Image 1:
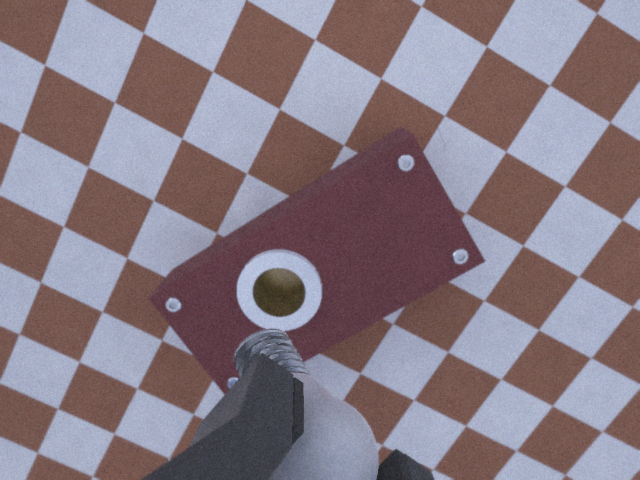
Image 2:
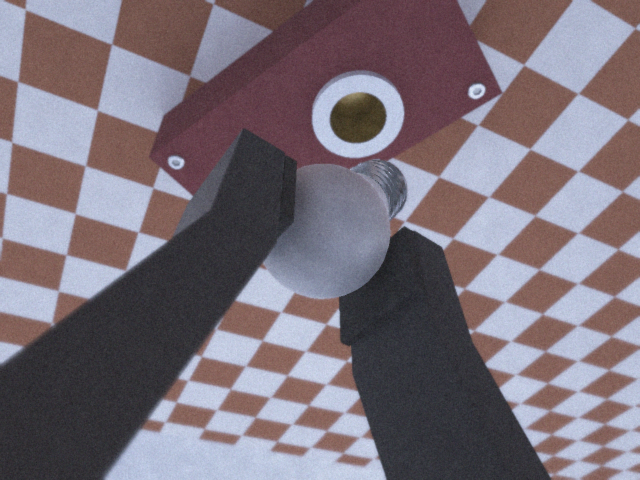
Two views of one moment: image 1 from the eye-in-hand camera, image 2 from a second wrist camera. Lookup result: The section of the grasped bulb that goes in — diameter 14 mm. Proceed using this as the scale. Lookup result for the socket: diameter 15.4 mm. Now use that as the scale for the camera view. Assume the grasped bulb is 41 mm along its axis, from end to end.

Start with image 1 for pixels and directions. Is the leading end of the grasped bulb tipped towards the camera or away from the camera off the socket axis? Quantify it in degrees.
15° towards
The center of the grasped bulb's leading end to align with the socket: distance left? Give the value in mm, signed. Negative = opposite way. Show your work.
Leading end at [261, 349], socket at [279, 292]
Gap along the axis ≈ 31.9 mm
Pushed straight in, it lands at [274, 293]
Its miss has a component of 3.9 px left
Scale that way ≈ 3.47 px/mm
Offset = 3.9 / 3.47 = 1.1 mm
=> -1.1
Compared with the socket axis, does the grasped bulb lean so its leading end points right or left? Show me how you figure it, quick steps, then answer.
Leading end at [261, 349]
30 mm back along its center line: [319, 463]
If it were straight, that would be at [239, 436]
The difference has a component of 87.0 px right
At about 5.52 px/mm, that's 87.0 / 5.52 = 15.8 mm
Its back end leans asin(15.8 / 30) = 32° that way, so its leading end points left
=> Left
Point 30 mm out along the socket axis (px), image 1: [267, 343]
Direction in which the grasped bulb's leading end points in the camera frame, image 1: [-0.45, -0.57, 0.69]
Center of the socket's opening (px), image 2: [358, 118]
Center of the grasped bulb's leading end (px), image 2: [378, 188]
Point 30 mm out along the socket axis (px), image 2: [372, 185]
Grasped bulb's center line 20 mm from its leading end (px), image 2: [343, 215]
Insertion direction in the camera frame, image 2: [-0.05, -0.67, 0.74]
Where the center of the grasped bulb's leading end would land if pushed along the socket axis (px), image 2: [362, 117]
